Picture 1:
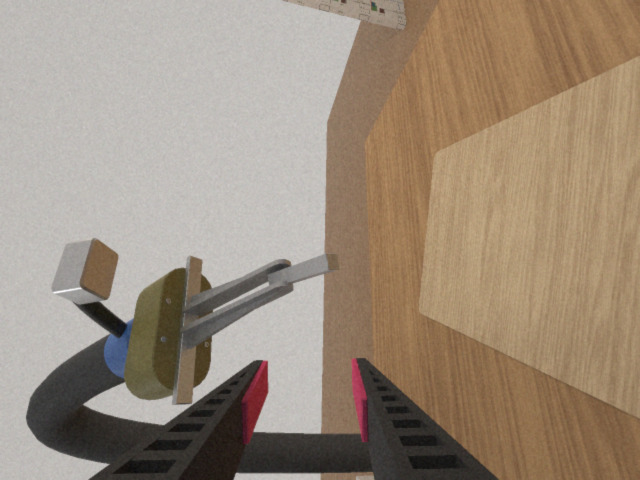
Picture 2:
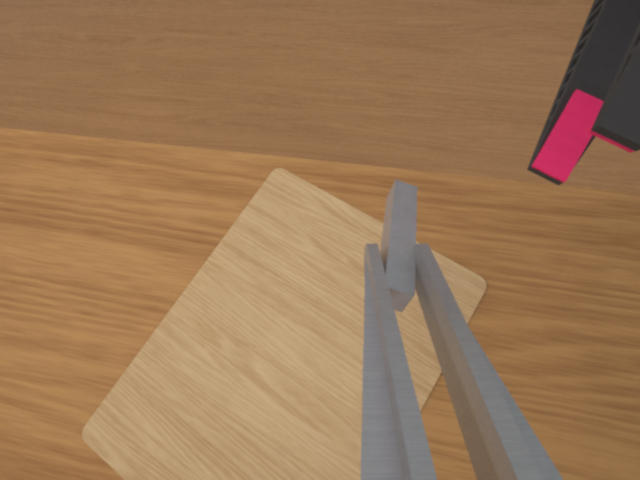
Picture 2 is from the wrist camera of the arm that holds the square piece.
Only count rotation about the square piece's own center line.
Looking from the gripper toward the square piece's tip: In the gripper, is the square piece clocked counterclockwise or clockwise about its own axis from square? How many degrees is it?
clockwise, 14.7 deg
